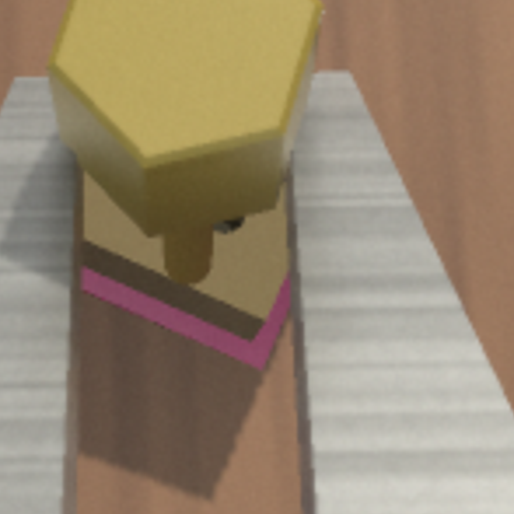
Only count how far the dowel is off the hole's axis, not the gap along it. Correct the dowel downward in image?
No
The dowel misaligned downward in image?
Yes
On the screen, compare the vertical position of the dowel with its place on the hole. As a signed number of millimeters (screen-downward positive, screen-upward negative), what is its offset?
+10.0 mm
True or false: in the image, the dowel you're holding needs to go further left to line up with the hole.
False
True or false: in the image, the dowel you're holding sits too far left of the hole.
True
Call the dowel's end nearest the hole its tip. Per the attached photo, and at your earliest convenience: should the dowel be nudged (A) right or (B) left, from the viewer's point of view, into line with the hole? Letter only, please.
A
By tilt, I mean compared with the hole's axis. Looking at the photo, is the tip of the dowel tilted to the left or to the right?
To the right.
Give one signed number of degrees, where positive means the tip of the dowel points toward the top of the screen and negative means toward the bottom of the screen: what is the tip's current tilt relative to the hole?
-5
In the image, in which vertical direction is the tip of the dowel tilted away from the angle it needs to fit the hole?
Down
